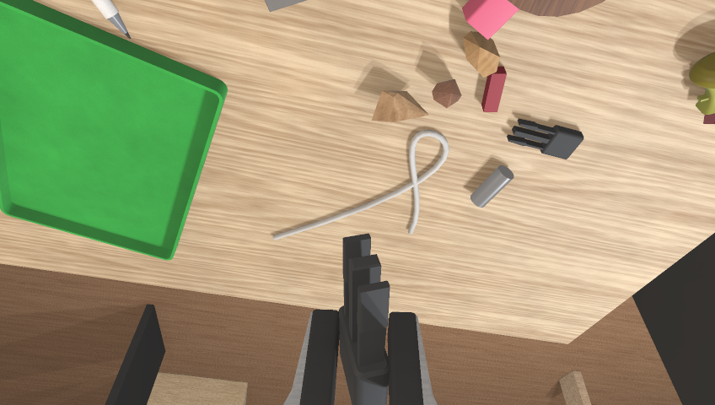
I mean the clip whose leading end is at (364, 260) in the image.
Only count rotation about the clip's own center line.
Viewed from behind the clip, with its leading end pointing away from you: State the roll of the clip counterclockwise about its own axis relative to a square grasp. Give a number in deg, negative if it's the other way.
-16
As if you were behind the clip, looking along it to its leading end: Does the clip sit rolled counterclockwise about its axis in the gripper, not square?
No
